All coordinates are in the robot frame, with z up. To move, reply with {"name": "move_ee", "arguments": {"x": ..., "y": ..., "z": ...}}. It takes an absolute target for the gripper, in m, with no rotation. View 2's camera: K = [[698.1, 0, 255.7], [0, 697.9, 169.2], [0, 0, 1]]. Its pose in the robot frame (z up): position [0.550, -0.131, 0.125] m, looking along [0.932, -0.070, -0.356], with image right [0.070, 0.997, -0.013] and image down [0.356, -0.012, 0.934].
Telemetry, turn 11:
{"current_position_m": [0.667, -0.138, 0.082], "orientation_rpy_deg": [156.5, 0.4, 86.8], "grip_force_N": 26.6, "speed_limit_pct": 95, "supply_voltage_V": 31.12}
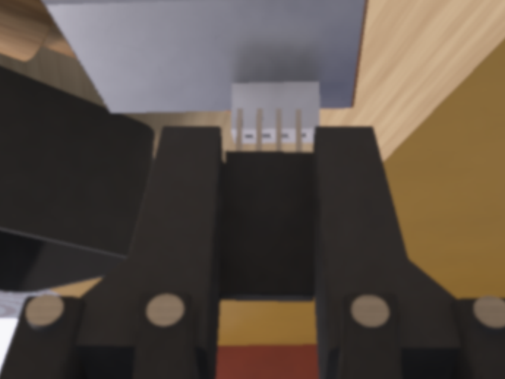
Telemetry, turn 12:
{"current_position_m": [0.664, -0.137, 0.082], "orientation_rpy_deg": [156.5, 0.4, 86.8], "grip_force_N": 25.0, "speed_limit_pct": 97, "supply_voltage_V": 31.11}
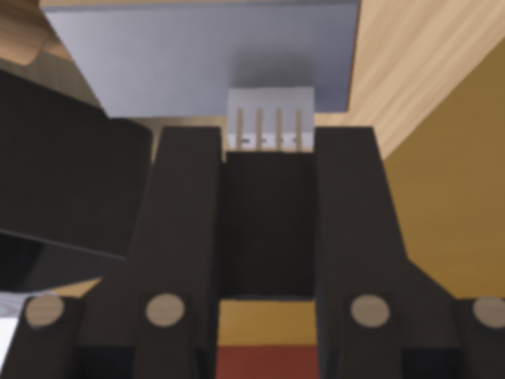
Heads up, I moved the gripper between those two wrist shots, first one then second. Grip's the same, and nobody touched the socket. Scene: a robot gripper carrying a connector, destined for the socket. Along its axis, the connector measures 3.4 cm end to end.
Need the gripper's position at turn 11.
[0.667, -0.138, 0.082]
